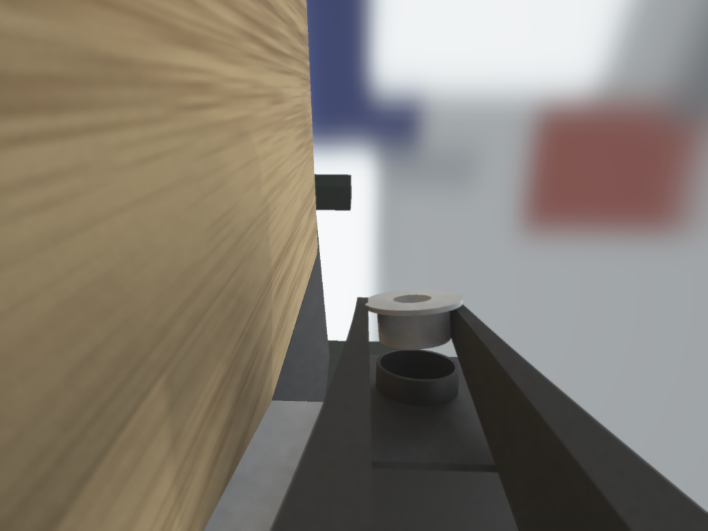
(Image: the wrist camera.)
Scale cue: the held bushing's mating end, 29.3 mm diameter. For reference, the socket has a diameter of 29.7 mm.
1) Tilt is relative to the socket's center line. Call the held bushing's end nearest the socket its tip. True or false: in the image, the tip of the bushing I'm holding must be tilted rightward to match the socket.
False

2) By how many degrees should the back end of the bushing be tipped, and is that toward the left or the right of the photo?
5.3°, toward the right.

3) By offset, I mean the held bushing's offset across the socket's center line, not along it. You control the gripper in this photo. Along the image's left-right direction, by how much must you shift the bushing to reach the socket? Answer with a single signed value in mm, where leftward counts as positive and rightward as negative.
-1 mm

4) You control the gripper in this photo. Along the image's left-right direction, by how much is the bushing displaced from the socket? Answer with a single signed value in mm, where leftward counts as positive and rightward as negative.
+1 mm

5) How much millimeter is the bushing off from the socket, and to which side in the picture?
1 mm to the left

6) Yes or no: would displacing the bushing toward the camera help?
Yes

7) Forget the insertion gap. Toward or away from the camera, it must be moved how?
Toward the camera

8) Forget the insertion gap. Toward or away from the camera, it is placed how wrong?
Too far away from the camera
